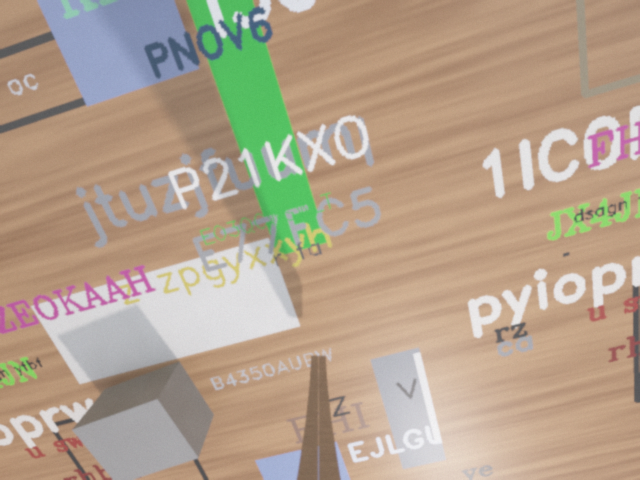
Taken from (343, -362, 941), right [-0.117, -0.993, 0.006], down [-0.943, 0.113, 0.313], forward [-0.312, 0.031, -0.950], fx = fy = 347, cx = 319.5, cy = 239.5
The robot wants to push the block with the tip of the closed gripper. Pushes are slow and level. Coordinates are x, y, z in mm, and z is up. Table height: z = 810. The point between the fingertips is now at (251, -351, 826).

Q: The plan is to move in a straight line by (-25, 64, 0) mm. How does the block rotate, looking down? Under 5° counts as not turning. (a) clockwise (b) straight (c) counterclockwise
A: a

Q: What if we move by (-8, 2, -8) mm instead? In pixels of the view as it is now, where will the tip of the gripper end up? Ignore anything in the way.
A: (315, 374)

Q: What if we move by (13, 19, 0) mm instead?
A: (266, 347)

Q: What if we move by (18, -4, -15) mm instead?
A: (324, 310)

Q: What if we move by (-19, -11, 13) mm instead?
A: (354, 430)

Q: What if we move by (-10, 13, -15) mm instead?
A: (292, 368)
